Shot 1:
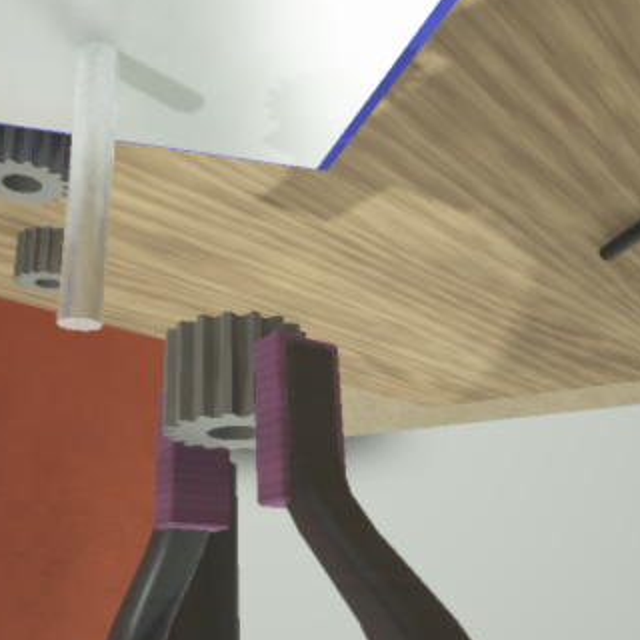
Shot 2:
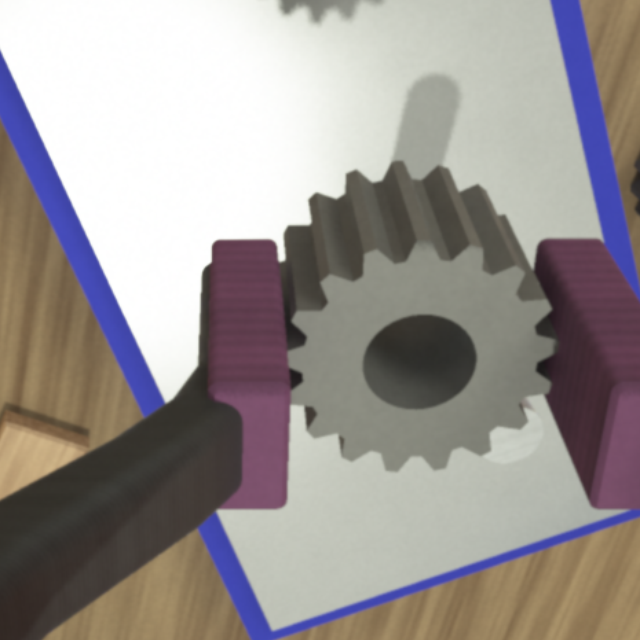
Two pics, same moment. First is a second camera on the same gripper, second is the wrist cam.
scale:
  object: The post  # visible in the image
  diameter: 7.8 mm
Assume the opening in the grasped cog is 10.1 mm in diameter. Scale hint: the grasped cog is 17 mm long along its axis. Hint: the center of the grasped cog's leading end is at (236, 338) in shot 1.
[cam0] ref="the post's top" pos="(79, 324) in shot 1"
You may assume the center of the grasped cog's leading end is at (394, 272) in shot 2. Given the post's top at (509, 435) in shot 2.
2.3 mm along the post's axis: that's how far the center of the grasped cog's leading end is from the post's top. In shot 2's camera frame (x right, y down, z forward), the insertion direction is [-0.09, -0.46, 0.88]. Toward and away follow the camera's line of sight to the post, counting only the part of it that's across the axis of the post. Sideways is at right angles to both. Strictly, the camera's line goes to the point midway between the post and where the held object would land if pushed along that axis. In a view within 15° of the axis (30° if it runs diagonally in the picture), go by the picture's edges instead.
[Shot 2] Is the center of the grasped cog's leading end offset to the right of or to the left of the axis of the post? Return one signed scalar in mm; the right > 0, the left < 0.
-2.7
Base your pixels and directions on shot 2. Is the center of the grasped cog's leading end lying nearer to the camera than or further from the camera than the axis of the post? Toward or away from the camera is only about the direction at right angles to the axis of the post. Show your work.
Shot 2: leading end at (394, 272), post at (509, 435)
Shot 1: leading end at (236, 338), post at (79, 324)
Let g be the gap along the axis, d the offset away from shot 2's camera, and s the offset to the right in shot 2
s ≈ -2.7 mm
In shot 2 it looks -19.5 mm out along the axis: 0.64 g + 0.77 d + 0.01 s = -19.5
In shot 1 it looks 0.5 mm out along the axis: 0.96 g + 0.04 d + 0.28 s = 0.5
Solving: g = 2.4 mm, d = -27.3 mm
Final answer: nearer
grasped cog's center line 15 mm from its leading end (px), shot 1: (236, 423)
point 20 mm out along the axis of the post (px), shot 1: (71, 439)
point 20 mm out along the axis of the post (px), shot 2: (573, 552)
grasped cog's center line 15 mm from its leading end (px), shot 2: (416, 352)
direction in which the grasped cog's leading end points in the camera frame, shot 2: [0.00, -0.49, 0.87]
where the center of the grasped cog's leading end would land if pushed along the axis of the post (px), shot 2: (389, 262)
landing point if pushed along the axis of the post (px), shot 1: (236, 326)
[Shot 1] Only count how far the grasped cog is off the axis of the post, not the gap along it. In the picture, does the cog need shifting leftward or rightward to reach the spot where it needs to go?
It needs shifting leftward.
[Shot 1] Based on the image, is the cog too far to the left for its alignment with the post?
No
